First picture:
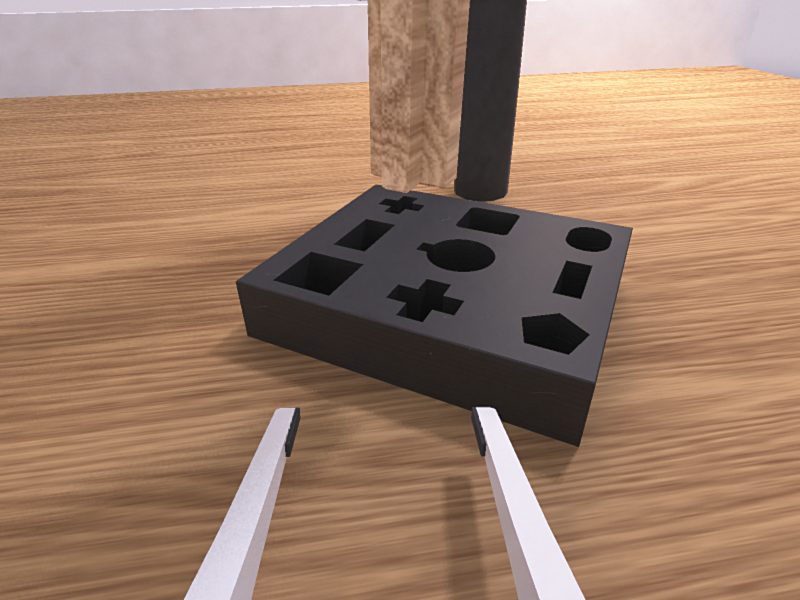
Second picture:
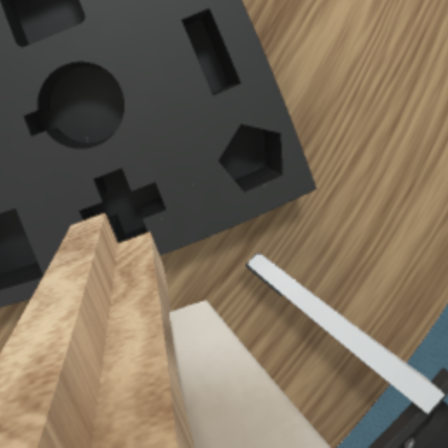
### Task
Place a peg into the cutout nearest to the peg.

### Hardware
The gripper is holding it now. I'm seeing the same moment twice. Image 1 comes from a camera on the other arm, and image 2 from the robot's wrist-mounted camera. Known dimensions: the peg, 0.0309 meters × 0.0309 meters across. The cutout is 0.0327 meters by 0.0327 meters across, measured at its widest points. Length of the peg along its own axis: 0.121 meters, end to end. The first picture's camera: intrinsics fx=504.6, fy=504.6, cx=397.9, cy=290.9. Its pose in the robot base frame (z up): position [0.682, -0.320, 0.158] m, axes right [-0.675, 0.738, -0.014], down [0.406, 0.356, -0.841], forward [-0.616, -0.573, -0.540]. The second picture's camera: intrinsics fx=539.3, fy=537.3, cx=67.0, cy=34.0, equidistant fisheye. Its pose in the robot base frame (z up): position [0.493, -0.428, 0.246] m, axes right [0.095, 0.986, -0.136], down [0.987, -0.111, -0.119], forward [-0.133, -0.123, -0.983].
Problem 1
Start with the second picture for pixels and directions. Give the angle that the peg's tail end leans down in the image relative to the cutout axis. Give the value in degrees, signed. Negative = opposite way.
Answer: -0.9
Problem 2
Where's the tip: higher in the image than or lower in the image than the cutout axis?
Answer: Lower
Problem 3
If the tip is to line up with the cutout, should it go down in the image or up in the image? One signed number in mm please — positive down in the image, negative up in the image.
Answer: -5
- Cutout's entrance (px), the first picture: (424, 299)
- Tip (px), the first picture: (413, 178)
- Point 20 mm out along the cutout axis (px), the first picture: (425, 259)
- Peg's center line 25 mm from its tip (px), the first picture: (415, 111)
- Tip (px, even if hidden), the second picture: (107, 265)
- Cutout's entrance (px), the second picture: (122, 210)
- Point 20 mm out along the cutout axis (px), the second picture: (120, 221)
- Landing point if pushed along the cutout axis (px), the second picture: (116, 222)
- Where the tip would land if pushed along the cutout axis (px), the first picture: (412, 301)
